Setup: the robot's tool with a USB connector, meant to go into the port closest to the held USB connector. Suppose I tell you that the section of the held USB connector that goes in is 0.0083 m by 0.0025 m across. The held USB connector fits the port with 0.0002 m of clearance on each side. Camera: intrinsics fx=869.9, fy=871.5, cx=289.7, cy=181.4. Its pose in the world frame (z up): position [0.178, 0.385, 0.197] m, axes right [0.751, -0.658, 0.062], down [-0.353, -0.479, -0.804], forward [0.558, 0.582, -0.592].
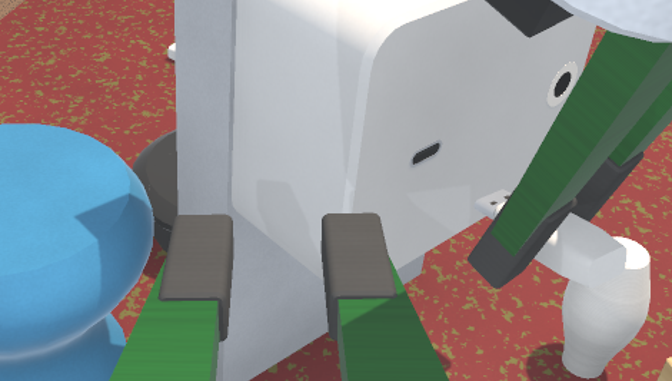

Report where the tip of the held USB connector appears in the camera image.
[489, 199]
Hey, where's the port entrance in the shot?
[426, 153]
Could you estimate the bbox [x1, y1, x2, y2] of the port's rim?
[411, 142, 439, 164]
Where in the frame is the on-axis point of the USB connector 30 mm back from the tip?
[603, 265]
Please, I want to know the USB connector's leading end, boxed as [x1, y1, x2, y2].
[473, 189, 504, 209]
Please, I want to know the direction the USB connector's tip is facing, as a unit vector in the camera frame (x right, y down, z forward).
[-0.50, -0.37, 0.79]
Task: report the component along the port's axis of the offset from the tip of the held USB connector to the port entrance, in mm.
16 mm
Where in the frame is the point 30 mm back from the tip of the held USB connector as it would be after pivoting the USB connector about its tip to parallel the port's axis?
[618, 279]
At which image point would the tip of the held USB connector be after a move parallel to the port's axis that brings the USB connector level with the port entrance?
[429, 162]
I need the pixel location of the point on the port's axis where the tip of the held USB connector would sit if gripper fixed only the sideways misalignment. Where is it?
[486, 190]
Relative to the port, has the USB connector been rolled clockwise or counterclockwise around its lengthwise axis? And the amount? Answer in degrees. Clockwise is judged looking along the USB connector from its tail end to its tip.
Counterclockwise, 3.1°
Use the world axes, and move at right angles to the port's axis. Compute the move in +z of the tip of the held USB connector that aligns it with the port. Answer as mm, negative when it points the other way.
3
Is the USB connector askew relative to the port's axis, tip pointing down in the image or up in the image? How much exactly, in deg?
Down, 1.5°
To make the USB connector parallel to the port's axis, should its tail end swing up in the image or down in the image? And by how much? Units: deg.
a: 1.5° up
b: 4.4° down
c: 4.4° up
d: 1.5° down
d
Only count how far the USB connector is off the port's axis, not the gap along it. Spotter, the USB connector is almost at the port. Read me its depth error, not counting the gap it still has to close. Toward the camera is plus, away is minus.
-3 mm
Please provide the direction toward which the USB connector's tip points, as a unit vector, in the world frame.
[0.20, 0.96, -0.20]
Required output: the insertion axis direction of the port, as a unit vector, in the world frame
[0.00, 1.00, 0.00]
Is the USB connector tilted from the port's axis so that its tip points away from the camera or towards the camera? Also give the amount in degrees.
Away, 16.1°
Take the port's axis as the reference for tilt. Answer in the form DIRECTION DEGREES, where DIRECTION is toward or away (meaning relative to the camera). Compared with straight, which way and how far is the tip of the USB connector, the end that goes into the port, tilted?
away 16.1
